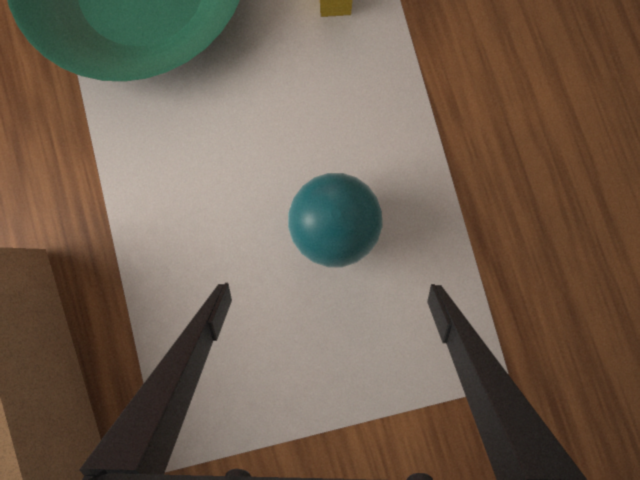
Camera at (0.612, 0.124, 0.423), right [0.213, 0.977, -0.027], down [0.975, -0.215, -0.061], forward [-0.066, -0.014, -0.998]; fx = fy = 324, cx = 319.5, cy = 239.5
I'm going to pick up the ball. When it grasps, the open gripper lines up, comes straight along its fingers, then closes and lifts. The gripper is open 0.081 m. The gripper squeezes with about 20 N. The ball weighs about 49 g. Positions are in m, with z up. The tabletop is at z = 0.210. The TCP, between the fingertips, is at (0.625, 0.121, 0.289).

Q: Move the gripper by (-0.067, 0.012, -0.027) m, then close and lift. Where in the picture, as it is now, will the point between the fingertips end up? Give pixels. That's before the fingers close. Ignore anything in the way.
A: (324, 151)

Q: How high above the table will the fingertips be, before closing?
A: 0.052 m

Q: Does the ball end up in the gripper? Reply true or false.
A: false

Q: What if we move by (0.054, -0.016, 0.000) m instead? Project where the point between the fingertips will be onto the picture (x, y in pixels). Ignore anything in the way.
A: (319, 434)

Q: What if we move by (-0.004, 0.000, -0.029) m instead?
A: (326, 277)
